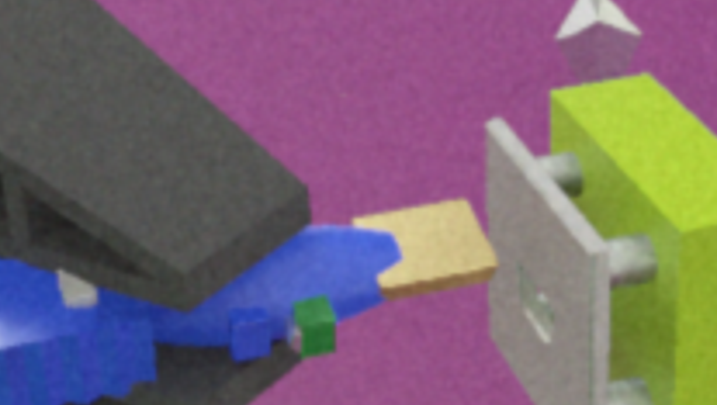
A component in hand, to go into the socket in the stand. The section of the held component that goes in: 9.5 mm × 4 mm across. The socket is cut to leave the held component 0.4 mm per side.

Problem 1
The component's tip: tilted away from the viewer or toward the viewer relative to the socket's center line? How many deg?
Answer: 0.0 deg

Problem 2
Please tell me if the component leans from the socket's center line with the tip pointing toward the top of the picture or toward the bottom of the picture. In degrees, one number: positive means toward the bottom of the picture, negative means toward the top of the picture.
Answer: 0.0

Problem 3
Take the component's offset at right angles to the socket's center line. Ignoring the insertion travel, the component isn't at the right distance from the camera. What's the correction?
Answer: Move it farther from the camera.

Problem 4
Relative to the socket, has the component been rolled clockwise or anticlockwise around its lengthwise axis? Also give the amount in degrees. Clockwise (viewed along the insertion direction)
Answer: clockwise, 12.6 deg
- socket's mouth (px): (534, 305)
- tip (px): (480, 244)
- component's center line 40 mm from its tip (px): (65, 324)
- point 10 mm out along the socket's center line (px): (446, 323)
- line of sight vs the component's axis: 73.5 deg
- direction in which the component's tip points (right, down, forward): [0.97, -0.16, 0.18]
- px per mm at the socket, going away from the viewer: 2.9
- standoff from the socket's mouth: 10 mm
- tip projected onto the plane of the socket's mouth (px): (583, 224)
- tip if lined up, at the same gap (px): (442, 324)
